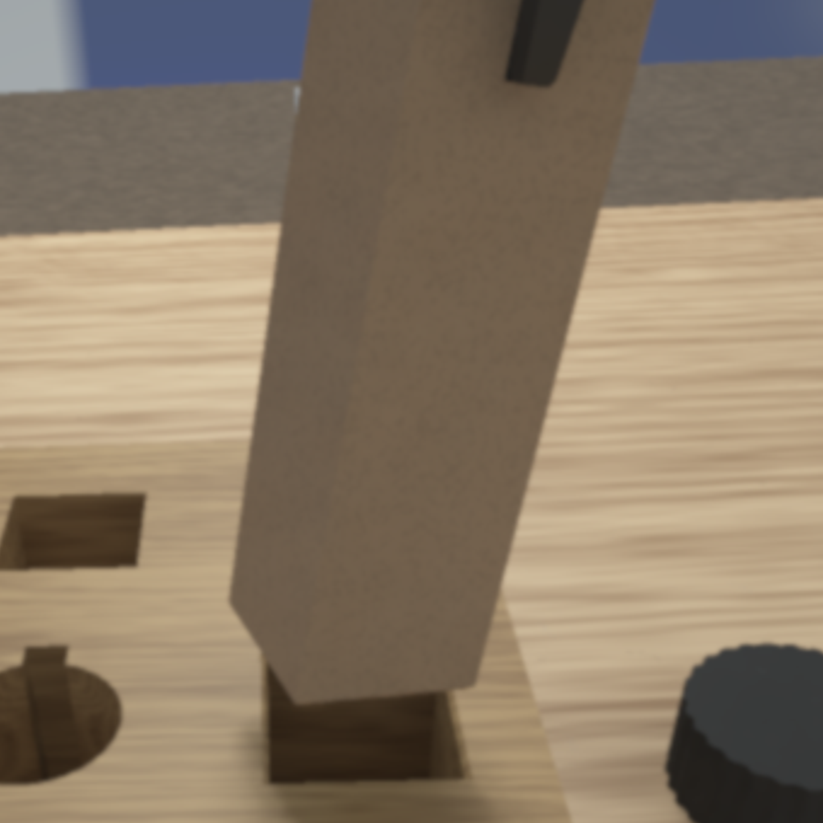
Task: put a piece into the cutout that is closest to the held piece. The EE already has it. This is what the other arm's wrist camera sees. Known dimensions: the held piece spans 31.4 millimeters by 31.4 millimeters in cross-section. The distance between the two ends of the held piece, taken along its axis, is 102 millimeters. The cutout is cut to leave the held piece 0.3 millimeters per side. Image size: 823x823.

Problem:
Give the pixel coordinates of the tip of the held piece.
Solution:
[345, 649]
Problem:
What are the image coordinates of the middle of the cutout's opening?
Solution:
[359, 712]
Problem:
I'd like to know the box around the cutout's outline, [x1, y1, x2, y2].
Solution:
[266, 652, 465, 780]
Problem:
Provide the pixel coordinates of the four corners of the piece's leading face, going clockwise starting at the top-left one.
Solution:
[236, 611], [386, 602], [463, 689], [298, 705]
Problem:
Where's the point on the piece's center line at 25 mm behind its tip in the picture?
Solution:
[372, 513]
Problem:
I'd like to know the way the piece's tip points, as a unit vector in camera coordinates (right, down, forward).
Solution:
[-0.13, 0.87, 0.48]
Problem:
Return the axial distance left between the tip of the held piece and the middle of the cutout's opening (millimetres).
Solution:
14
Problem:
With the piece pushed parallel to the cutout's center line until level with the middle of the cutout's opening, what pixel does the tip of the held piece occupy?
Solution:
[344, 710]
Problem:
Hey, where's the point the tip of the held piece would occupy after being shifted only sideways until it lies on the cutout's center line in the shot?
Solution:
[361, 651]
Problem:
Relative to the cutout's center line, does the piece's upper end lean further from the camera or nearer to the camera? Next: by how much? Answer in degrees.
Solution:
8° further
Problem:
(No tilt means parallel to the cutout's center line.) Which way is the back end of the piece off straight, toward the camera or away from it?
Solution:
Away from the camera, by 8°.
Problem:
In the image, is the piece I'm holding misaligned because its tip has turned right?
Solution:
No
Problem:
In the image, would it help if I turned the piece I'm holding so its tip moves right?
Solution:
Yes
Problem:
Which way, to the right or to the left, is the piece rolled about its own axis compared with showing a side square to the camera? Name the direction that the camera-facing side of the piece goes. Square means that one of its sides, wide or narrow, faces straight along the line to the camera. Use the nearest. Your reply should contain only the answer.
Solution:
Right
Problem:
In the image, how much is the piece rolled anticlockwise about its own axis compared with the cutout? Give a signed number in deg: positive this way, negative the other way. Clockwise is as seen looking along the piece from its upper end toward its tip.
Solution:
+19
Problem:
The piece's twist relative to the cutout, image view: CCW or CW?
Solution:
CCW
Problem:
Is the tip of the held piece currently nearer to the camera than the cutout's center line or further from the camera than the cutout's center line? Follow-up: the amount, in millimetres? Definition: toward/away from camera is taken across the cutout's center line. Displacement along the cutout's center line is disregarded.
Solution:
0 mm
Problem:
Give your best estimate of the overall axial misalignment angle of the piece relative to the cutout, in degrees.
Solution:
12
